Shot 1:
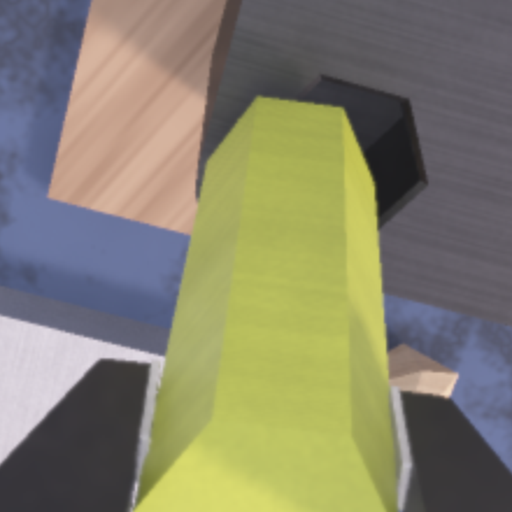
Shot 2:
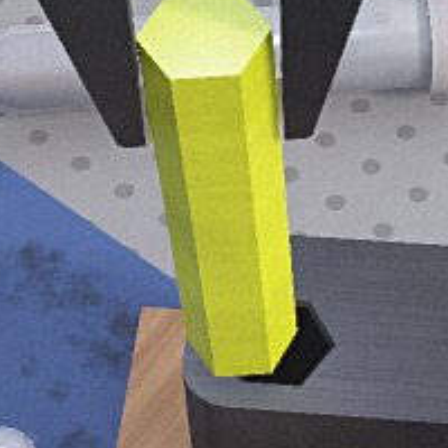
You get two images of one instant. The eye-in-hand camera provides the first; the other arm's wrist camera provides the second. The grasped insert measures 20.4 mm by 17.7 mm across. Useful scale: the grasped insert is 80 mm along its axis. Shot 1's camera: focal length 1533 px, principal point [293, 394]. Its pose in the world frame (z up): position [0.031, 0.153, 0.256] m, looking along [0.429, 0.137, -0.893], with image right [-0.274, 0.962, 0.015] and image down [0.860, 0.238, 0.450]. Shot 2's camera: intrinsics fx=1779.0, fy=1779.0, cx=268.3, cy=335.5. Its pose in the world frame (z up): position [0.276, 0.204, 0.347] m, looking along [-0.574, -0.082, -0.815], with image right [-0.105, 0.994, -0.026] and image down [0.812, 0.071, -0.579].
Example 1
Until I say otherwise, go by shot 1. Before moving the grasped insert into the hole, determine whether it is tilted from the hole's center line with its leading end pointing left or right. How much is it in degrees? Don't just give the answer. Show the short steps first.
Leading end at [290, 172]
50 mm back along its center line: [278, 354]
If it were straight, that would be at [298, 346]
The difference has a component of 20.1 px left
At about 10.84 px/mm, that's 20.1 / 10.84 = 1.9 mm
Its back end leans asin(1.9 / 50) = 2° that way, so its leading end points right
=> 2° right
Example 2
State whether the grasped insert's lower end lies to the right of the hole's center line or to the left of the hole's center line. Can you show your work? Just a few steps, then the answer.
Leading end at [290, 172], hole at [341, 161]
Gap along the axis ≈ 3.7 mm
Pushed straight in, it lands at [290, 162]
Its miss has a component of 51.2 px left
Scale that way ≈ 8.1 px/mm
Offset = 51.2 / 8.1 = 6.3 mm
=> Left
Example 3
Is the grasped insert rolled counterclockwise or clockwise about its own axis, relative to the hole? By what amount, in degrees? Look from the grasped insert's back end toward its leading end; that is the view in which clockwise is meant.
9° counterclockwise
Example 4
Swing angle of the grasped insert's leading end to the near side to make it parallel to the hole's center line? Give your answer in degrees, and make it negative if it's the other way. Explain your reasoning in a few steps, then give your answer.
If it were straight, the grasped insert would be seen about 19° from end-on
It's seen about 19° from end-on
Its back end leans 19 - 19 = 0°
=> 0
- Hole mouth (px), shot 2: [275, 340]
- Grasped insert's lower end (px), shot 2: [241, 335]
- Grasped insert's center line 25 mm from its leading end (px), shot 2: [231, 254]
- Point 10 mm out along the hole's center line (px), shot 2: [274, 309]
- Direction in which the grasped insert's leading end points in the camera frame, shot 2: [0.06, 0.56, 0.83]
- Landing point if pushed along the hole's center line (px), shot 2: [242, 346]
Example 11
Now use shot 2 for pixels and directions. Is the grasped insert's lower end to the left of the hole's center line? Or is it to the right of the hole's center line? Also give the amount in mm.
6.3 mm left
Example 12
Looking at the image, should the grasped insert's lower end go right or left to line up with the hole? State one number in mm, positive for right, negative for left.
+6.3
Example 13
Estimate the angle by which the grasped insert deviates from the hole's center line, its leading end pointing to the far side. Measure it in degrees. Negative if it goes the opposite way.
+1
